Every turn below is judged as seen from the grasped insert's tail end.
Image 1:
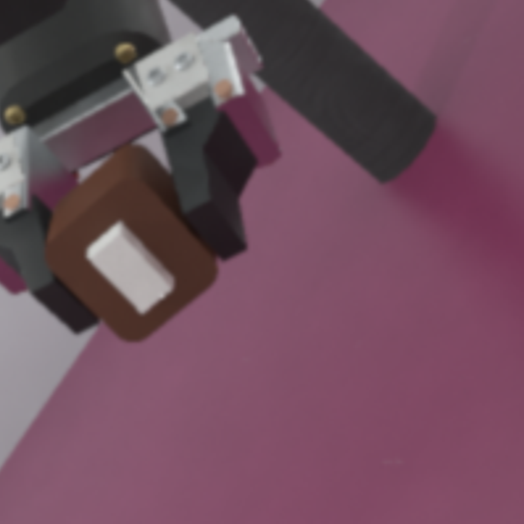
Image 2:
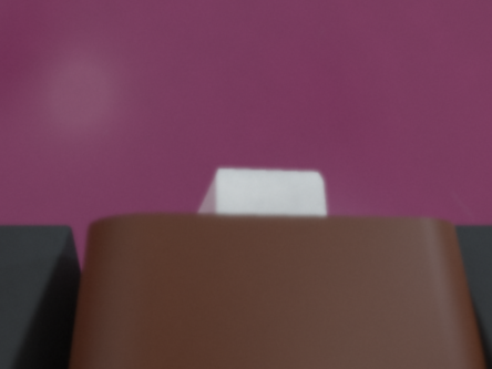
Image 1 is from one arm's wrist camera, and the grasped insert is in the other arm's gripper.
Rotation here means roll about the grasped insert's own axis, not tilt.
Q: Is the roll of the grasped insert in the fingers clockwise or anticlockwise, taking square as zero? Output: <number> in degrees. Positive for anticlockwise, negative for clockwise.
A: -12
